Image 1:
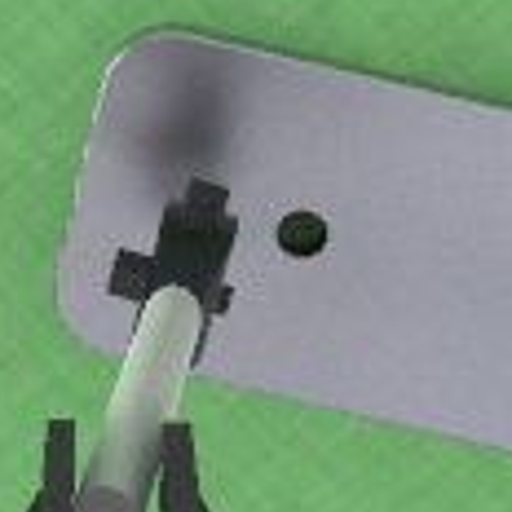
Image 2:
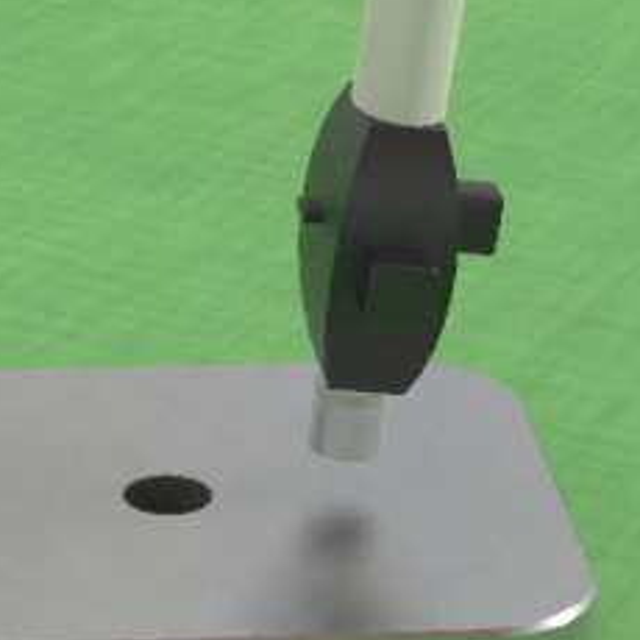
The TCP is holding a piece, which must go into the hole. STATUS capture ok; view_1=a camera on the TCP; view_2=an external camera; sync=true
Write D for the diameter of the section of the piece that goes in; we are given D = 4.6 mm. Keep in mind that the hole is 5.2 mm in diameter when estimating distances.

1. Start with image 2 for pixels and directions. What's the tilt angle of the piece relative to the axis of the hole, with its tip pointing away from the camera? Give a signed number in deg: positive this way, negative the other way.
-3
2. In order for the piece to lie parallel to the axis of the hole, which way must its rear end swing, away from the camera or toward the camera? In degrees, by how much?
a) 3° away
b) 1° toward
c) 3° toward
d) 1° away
c
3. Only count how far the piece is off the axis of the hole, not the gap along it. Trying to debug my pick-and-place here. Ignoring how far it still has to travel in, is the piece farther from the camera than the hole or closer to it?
Farther
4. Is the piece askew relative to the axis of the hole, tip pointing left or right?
left
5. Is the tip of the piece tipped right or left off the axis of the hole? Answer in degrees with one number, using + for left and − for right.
+7
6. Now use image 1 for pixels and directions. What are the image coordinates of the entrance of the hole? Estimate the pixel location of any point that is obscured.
(302, 234)
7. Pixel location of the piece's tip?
(203, 223)
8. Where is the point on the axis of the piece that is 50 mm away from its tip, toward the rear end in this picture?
(114, 492)
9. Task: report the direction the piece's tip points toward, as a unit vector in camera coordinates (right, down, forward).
[0.20, -0.30, 0.93]
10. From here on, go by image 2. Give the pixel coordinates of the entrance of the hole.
(167, 494)
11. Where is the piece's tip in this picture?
(342, 447)
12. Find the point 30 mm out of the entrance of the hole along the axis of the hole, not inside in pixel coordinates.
(174, 18)
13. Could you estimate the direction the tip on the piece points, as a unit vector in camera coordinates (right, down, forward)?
[-0.14, 0.90, 0.42]
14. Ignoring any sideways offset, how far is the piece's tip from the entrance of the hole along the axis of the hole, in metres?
0.0028 m
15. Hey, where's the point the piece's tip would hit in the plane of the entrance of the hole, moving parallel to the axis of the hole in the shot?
(340, 489)
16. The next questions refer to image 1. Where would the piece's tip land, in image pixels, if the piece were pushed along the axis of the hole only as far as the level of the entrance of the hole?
(203, 212)
